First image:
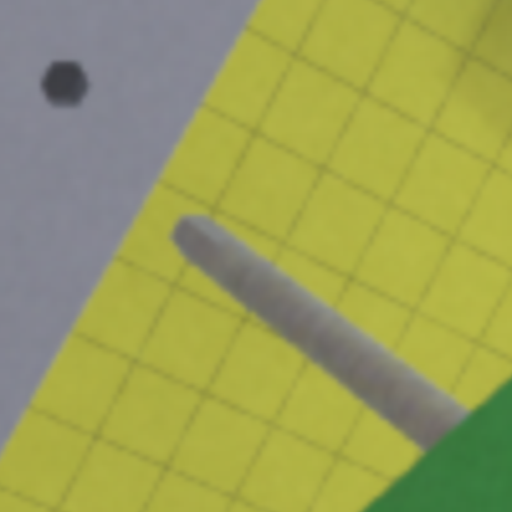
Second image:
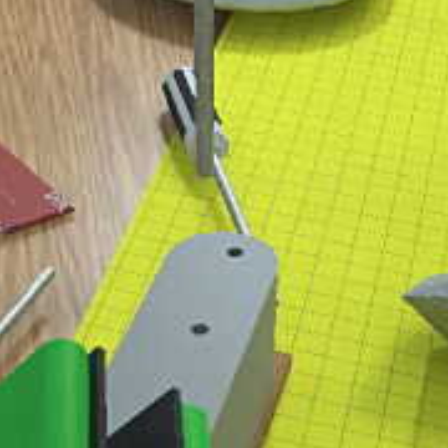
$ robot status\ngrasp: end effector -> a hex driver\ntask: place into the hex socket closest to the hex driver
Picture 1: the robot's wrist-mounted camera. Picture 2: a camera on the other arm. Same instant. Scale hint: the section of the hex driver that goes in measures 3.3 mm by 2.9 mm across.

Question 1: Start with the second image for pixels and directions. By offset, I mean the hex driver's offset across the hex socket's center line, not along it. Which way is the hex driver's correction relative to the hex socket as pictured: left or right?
Left
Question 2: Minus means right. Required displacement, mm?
1.3 mm
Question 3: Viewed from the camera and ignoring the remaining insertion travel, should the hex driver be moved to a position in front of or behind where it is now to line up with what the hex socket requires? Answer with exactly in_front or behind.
behind
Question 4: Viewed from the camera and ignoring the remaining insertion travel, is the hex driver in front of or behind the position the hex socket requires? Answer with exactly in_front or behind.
in_front
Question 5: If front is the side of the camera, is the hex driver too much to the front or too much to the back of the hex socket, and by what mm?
Too much to the front, 4.2 mm.
